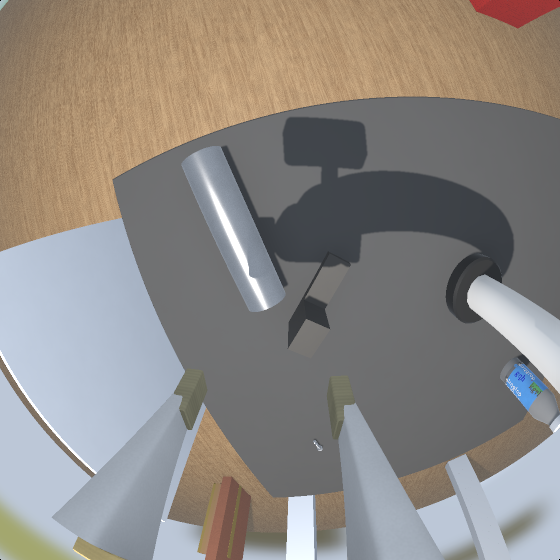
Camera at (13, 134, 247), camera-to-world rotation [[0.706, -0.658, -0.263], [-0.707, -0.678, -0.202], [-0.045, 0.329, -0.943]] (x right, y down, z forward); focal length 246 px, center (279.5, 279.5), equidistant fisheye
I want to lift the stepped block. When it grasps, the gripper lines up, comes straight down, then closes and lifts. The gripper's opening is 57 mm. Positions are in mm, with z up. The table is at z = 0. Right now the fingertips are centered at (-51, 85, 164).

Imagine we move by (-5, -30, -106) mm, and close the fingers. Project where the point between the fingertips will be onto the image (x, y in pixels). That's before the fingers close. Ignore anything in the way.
(298, 321)

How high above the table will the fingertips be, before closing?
59 mm

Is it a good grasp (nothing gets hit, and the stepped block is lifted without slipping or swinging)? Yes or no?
No

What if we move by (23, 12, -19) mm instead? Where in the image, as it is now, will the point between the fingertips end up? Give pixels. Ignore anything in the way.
(283, 318)

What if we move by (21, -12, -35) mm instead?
(312, 335)
